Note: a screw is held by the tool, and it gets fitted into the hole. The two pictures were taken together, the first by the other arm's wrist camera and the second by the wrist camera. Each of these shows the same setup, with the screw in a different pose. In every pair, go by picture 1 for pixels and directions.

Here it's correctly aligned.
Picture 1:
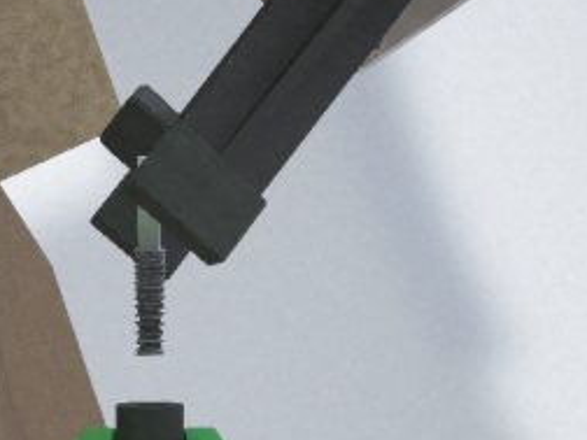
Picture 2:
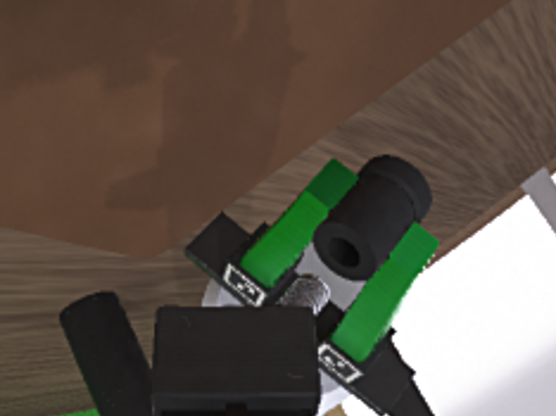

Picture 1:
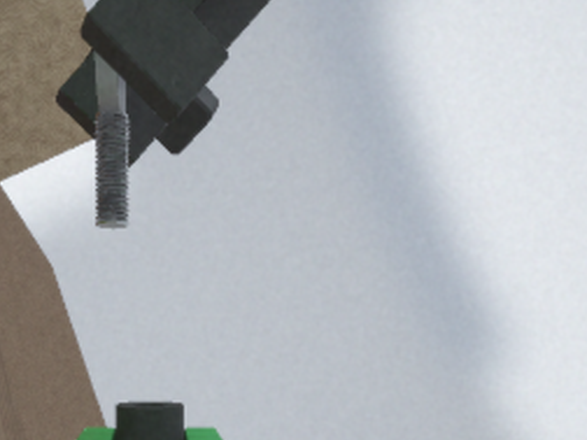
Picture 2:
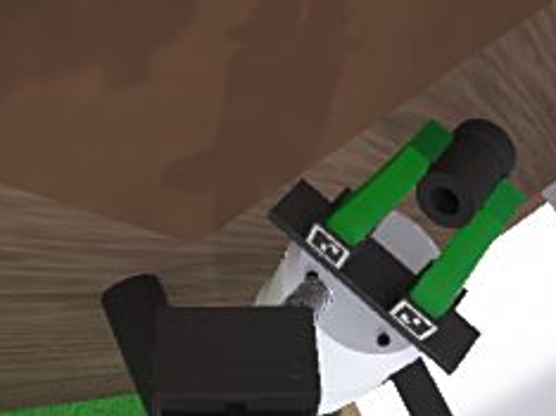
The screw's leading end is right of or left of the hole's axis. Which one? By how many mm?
Left, 8.7 mm

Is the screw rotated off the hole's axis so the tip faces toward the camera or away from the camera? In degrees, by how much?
0°

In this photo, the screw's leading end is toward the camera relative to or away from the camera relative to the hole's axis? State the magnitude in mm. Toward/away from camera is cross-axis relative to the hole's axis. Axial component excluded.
Toward, 2.4 mm

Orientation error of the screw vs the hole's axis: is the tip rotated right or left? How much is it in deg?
0°

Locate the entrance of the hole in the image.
(149, 404)

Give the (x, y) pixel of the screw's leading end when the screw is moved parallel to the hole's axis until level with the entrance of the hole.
(112, 405)

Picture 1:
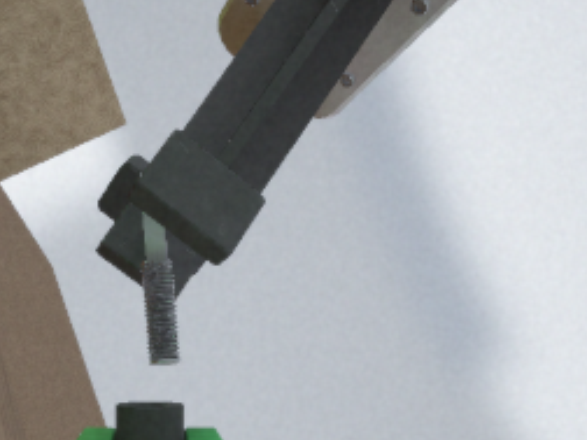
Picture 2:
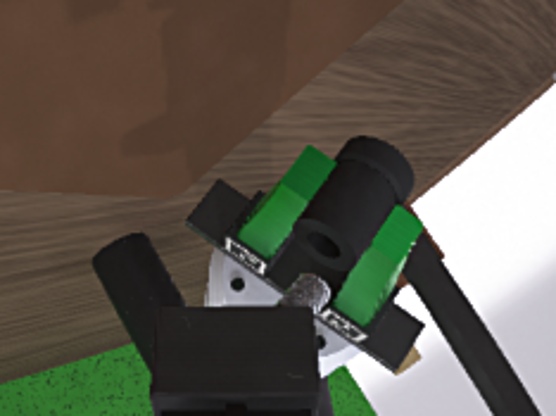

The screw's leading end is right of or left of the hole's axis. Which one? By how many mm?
Right, 3.6 mm

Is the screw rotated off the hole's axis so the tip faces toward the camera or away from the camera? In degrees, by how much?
Toward, 10°

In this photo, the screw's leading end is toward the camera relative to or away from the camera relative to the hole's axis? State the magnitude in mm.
Away, 1.1 mm

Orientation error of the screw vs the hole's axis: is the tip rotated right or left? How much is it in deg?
Right, 5°

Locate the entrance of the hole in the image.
(149, 404)

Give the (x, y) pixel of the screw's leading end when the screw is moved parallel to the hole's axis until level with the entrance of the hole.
(164, 404)

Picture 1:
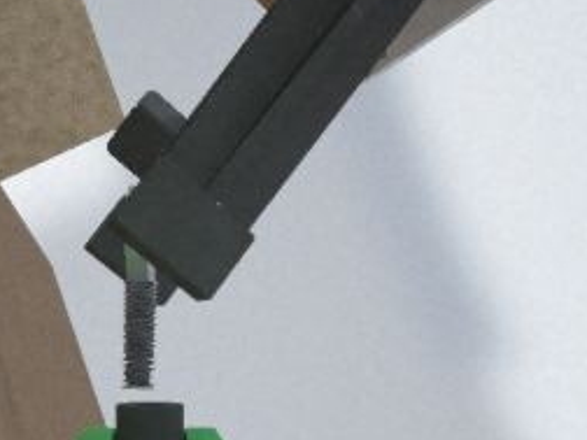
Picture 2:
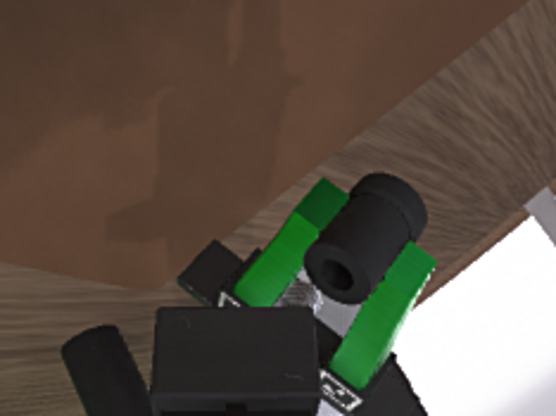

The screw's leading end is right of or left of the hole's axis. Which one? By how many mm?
Left, 2.8 mm

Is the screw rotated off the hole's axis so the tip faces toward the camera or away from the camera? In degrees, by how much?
Toward, 6°

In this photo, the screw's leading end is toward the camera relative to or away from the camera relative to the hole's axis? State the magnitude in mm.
Toward, 6.2 mm

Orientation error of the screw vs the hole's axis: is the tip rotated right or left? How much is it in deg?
Left, 2°

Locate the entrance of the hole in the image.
(149, 404)

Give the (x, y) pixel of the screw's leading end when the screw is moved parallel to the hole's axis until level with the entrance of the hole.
(138, 407)

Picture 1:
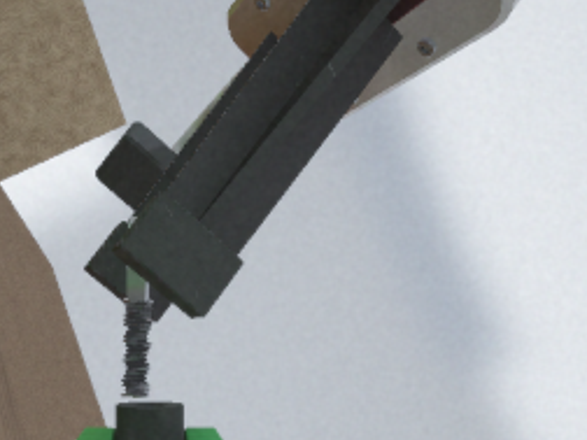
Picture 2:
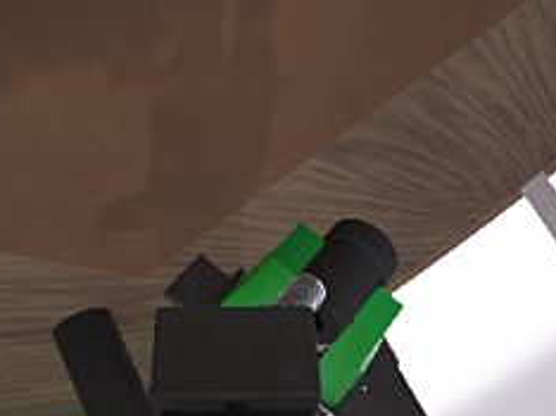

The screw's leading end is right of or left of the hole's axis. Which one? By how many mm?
Left, 3.6 mm

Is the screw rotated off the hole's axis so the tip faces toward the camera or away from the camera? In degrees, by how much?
Toward, 2°

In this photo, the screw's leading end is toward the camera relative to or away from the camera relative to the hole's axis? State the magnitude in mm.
Away, 12.0 mm

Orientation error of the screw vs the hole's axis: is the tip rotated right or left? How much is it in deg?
Left, 2°

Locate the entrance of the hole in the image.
(149, 404)

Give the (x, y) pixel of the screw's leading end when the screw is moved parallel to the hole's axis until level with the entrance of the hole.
(135, 399)
